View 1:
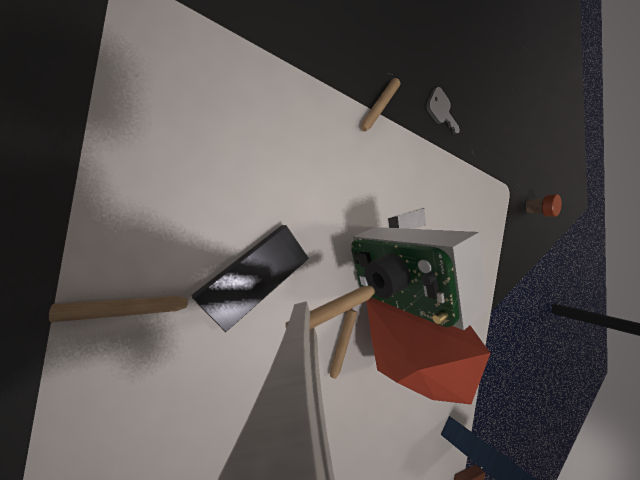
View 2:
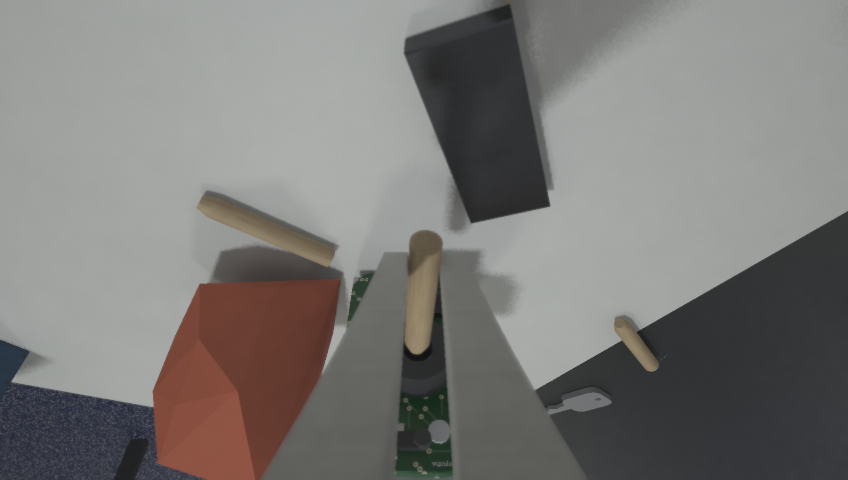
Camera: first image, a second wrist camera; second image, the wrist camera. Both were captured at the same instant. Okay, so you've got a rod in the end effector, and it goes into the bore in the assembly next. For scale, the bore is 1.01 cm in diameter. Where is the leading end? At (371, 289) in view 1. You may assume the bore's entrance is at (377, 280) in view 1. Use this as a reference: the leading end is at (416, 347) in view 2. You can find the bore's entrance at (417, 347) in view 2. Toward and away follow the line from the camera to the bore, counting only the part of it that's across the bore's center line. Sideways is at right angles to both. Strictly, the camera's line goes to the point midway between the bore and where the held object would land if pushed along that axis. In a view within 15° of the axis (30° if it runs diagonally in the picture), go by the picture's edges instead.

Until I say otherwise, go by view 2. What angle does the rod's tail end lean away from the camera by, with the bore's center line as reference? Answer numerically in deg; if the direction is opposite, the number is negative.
-0.6

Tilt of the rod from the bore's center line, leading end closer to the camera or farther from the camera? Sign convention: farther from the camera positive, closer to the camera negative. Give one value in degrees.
+0.6

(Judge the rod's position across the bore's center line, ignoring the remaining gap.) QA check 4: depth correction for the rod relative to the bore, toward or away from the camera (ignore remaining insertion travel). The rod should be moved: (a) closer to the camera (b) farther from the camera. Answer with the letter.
b

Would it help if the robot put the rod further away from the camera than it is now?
Yes

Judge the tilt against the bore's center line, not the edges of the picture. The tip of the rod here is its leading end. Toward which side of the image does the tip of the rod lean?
Left
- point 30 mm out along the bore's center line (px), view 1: (337, 302)
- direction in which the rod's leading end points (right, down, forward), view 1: [0.84, -0.27, 0.47]
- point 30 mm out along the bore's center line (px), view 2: (416, 297)
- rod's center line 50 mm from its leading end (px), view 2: (425, 246)
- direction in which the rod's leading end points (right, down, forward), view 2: [-0.05, 0.65, 0.76]
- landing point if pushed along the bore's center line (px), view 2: (417, 361)
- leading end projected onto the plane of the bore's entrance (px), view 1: (384, 282)
